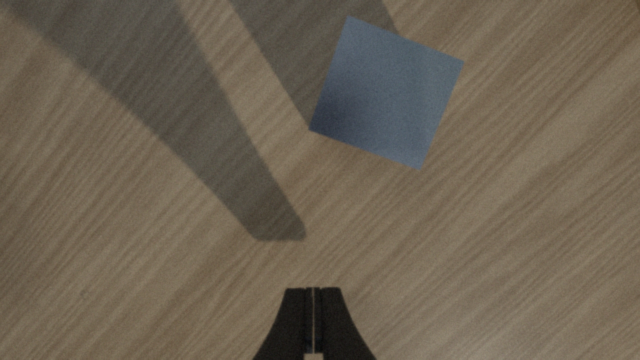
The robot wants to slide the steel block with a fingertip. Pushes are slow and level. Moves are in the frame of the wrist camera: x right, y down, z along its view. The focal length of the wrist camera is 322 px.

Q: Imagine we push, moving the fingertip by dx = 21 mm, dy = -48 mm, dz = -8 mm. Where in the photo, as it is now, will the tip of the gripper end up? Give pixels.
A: [385, 135]

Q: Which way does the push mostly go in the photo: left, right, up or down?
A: up

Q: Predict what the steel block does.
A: It slides, and turns counterclockwise by about 20° (seen from above).
